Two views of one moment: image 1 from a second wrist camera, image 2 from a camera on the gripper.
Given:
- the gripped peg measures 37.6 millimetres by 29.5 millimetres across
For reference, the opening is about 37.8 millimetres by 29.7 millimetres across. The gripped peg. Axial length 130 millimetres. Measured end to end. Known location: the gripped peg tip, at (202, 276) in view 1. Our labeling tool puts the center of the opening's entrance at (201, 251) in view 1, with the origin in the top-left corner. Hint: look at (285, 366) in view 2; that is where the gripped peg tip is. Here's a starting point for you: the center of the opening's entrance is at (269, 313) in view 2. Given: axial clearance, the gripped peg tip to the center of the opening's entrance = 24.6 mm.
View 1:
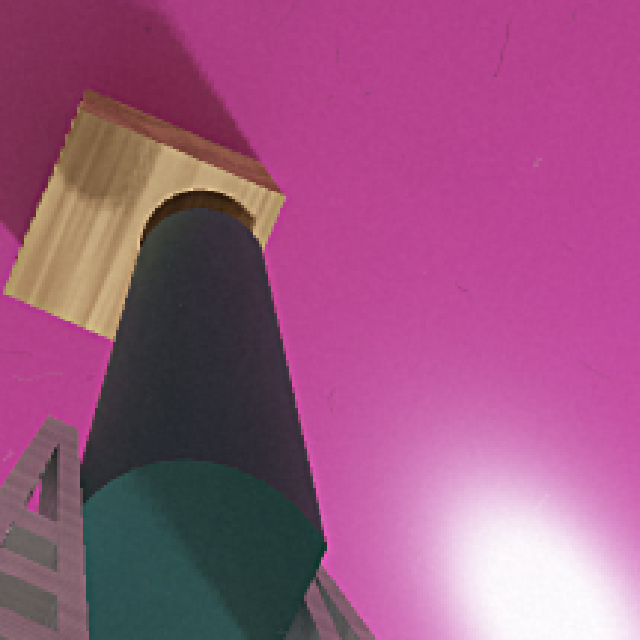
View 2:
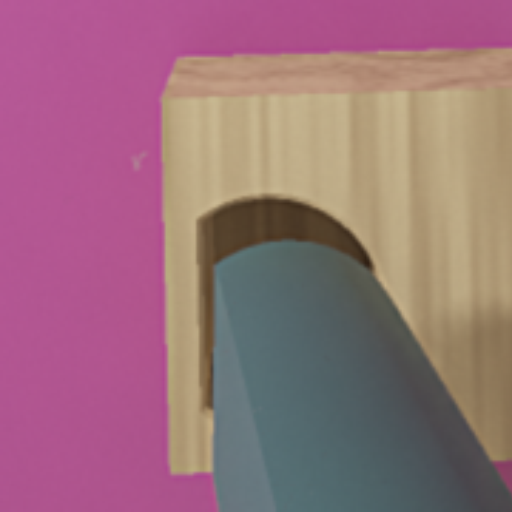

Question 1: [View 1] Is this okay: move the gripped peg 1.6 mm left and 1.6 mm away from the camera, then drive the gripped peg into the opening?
Not yet. That move goes the wrong way. Tilt the gripped peg's tail end 5° right and 3° away from the camera, pivoting on its tip. Turn it 2° counterclockwise, as seen from its tail end. Move the gripped peg 1.6 mm right and 1.6 mm away from the camera. Then push it straight in.
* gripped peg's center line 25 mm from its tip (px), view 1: (201, 309)
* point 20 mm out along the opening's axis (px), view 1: (207, 275)
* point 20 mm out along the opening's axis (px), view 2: (269, 354)
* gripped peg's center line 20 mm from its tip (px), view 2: (301, 414)
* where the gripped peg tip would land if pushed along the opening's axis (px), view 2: (283, 314)
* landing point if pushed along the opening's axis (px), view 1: (194, 247)
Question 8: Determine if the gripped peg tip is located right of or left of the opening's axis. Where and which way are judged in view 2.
right
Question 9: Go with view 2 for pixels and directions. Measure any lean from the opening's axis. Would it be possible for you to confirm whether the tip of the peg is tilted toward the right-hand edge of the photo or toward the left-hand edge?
It is tilted toward the left-hand edge.
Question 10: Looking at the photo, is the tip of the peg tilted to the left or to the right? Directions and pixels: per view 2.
To the left.
